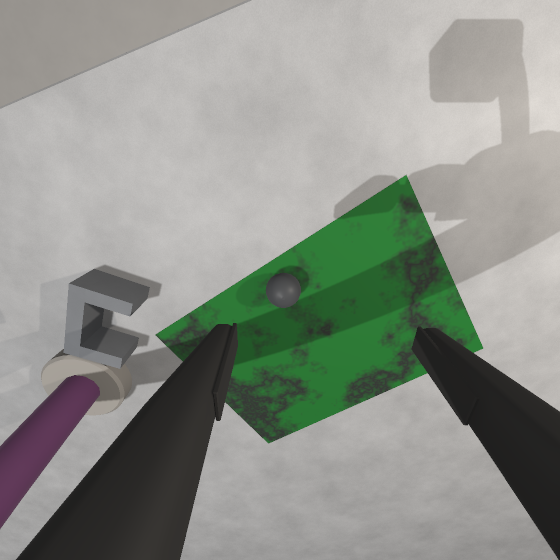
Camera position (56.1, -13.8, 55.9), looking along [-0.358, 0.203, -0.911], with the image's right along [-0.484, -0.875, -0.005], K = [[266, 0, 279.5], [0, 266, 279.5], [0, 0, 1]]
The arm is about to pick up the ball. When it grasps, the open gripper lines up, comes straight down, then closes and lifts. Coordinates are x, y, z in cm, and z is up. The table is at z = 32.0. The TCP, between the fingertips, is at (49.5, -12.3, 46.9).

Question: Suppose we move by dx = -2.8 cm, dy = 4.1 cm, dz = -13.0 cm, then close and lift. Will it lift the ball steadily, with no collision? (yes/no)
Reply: yes
